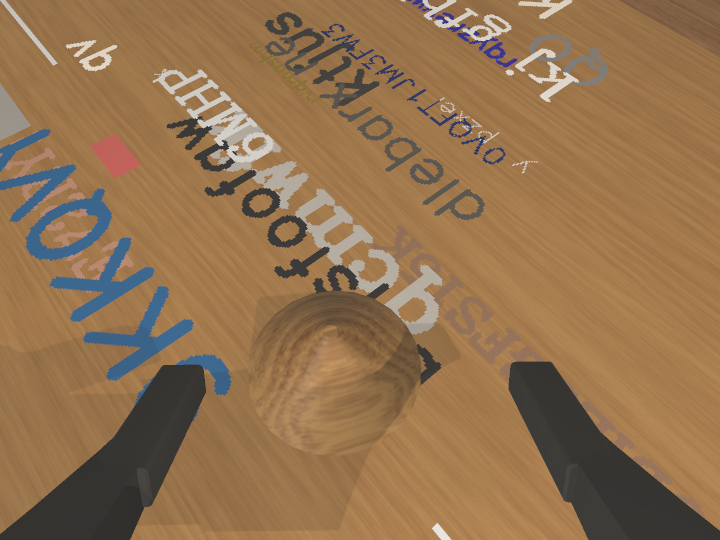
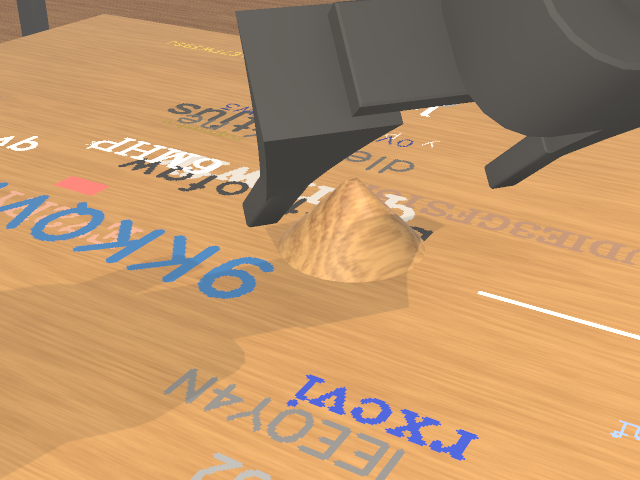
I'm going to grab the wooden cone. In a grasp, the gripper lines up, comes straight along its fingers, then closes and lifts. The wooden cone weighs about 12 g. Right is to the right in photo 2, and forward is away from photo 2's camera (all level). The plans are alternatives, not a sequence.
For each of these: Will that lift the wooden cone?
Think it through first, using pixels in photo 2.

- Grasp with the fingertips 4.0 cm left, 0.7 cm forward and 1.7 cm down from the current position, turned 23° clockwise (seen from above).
Open fingertips: [160, 225] and [377, 230]
Their height above the table: 0.8 cm
Way in: a finger hits the wooden cone at [380, 234].
Answer: No

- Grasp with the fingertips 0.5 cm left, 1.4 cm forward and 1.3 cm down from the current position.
Open fingertips: [264, 225] and [462, 193]
Their height above the table: 1.2 cm
Way in: clear.
The fingers overlap it by 1.3 cm from their tips.
They meet a corner or a slope.
That's too steep for friction to hold.
Answer: No
